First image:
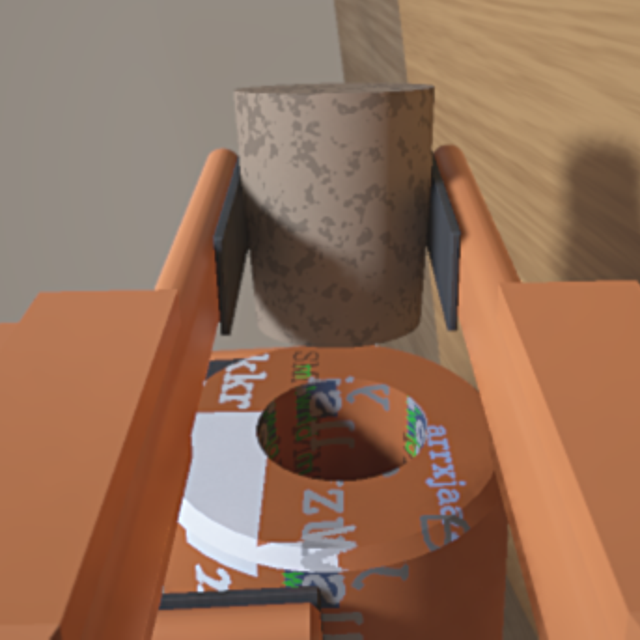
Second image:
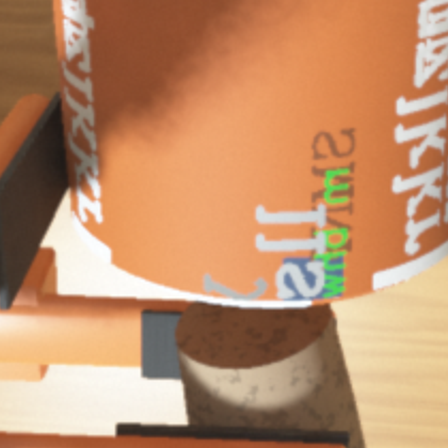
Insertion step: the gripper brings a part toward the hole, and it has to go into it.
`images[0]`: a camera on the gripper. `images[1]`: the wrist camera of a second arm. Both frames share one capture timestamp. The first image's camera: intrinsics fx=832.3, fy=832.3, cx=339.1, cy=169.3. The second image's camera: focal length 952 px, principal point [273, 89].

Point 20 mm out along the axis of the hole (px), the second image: [275, 291]
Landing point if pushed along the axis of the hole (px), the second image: [252, 197]
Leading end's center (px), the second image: [253, 318]
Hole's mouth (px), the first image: [341, 425]
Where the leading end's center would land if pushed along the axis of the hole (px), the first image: [341, 437]
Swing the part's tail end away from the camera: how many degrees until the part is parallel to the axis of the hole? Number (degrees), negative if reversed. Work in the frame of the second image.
0.2
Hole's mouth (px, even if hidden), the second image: [275, 197]
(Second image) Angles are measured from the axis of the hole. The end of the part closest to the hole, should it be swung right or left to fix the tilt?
It should be swung right.
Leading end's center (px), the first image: [339, 318]
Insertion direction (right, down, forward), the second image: [0.00, -0.93, -0.36]
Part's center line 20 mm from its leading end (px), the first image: [337, 214]
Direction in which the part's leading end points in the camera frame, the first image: [0.02, 0.99, 0.15]
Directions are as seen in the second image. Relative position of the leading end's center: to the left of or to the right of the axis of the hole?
Left
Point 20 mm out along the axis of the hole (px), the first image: [340, 336]
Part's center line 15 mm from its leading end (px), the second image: [265, 382]
